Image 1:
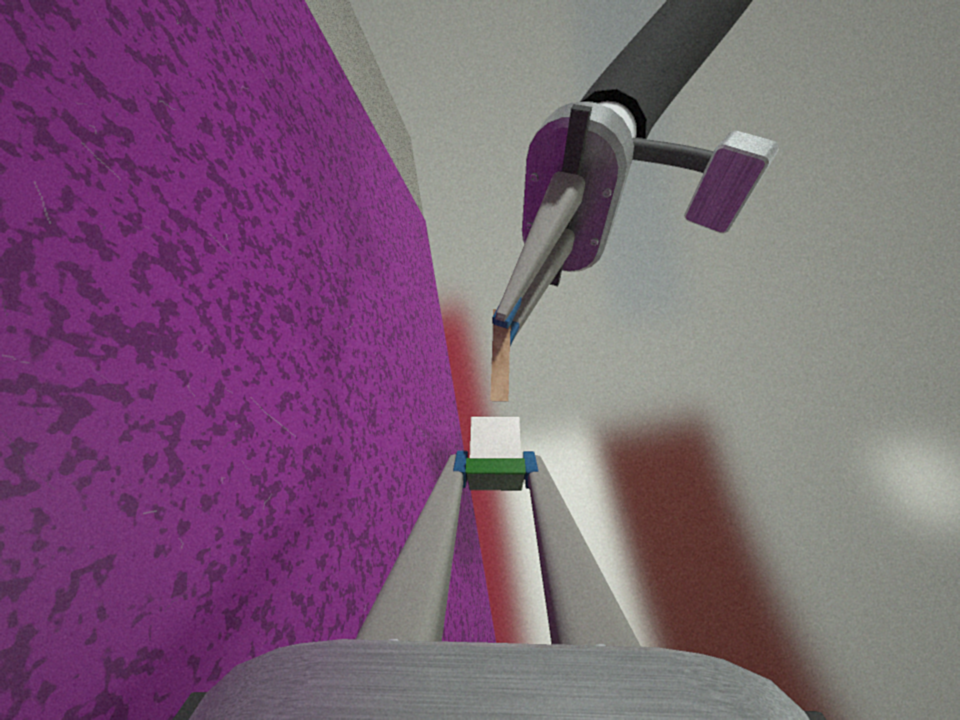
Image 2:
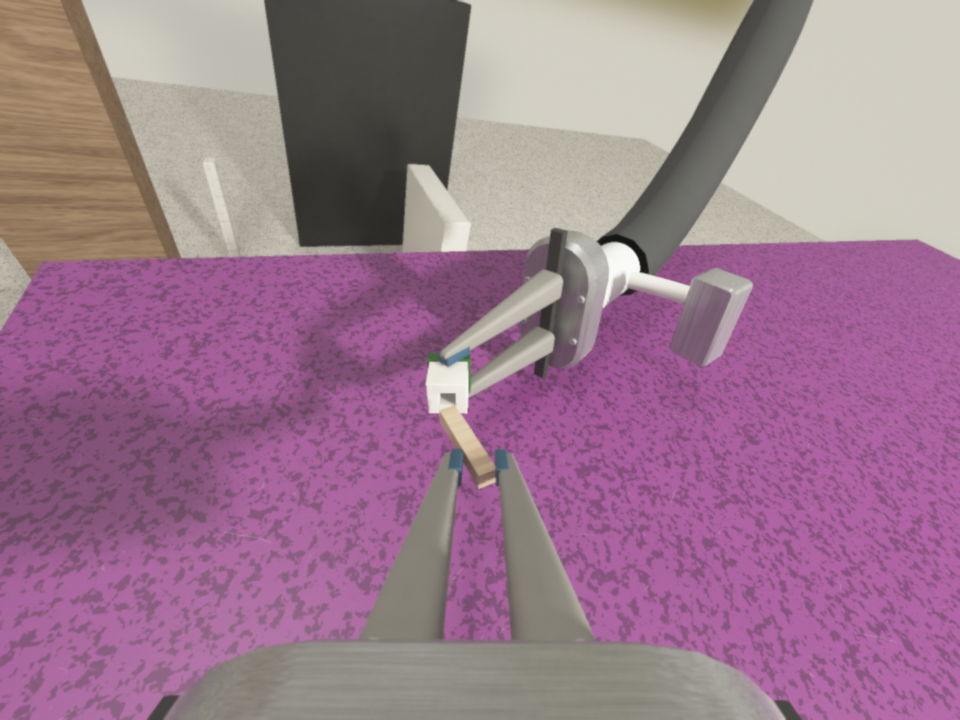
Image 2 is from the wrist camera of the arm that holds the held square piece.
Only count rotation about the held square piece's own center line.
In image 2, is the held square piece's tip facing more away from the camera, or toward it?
Away
